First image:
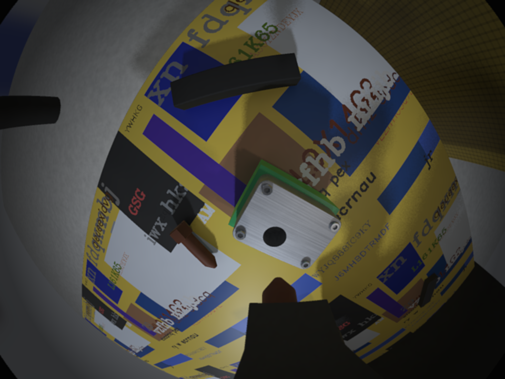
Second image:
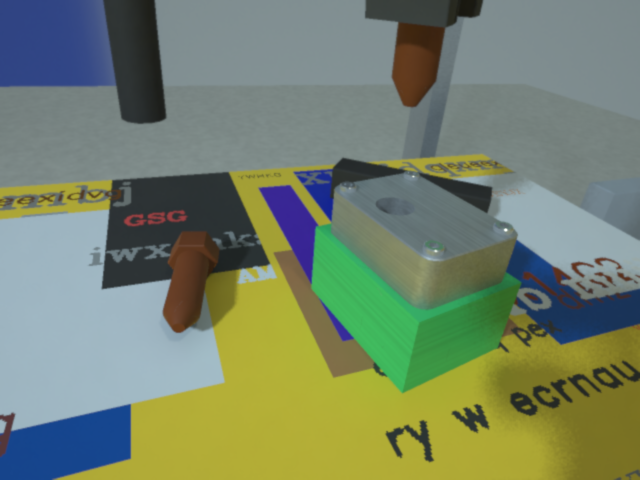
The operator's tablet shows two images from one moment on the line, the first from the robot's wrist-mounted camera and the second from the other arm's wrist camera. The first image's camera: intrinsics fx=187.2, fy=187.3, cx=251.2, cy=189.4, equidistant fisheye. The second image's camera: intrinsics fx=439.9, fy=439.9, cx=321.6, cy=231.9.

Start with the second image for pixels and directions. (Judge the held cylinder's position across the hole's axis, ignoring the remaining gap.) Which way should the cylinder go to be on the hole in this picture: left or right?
right
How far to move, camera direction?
1 mm away from the camera.
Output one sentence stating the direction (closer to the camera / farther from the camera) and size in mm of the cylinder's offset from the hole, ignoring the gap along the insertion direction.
The cylinder is 1 mm closer to the camera.
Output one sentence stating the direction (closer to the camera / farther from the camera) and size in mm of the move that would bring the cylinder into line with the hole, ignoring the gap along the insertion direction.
Move it 1 mm farther from the camera.
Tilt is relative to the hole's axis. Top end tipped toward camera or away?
toward
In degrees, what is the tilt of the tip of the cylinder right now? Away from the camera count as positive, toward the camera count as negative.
+3°
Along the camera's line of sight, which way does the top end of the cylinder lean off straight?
Toward the camera
